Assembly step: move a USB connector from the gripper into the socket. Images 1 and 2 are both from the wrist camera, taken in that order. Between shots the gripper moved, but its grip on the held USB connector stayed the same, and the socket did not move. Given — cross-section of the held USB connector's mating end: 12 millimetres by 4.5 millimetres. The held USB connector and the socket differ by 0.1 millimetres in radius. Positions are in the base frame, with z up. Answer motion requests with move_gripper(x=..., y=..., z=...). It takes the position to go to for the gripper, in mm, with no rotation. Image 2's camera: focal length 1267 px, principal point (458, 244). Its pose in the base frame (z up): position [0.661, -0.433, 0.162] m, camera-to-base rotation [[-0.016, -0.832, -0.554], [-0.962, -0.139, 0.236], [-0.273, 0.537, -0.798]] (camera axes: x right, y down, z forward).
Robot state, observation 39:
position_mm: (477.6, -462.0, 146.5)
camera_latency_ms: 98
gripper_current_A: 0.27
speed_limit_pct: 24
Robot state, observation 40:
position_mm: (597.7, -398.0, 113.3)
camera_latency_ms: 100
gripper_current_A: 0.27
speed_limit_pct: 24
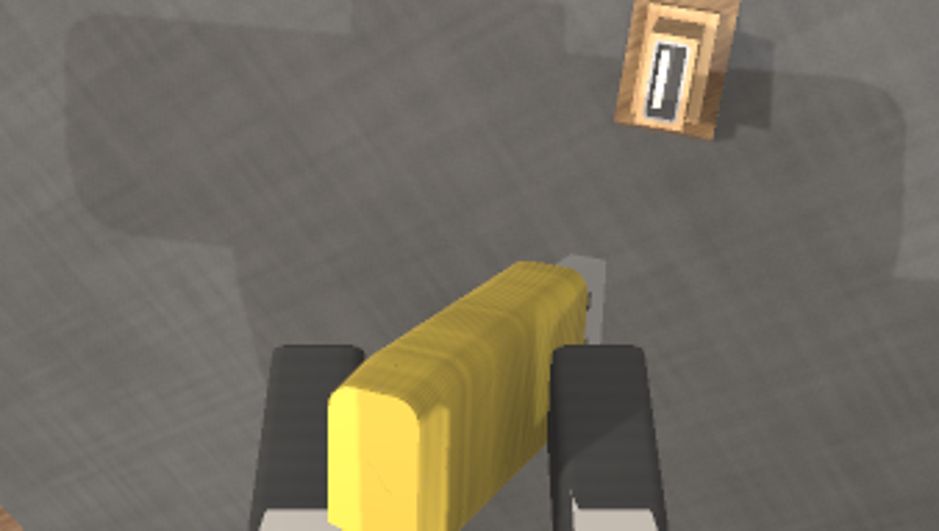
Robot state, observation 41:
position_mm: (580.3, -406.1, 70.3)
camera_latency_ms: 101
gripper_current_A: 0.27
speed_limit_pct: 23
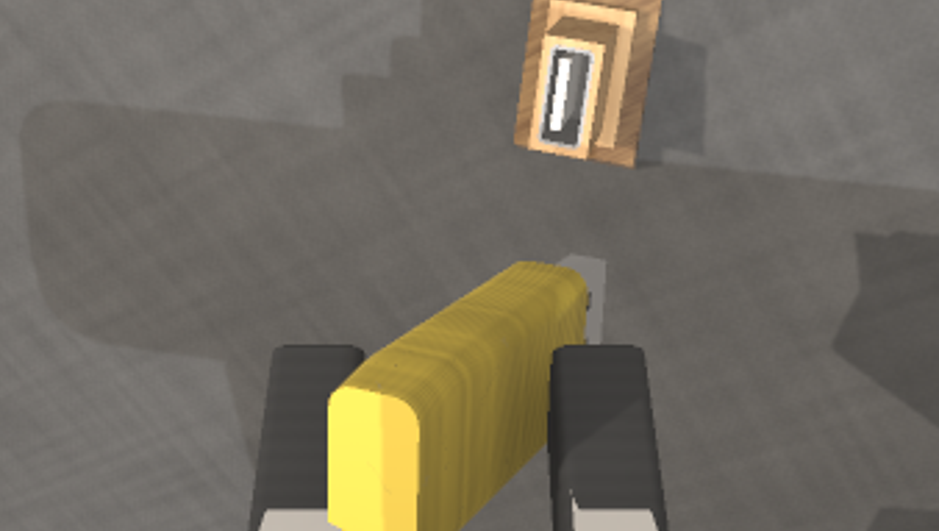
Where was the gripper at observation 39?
(477.6, -462.0, 146.5)

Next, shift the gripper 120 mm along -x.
move_gripper(x=460.3, y=-406.1, z=70.3)
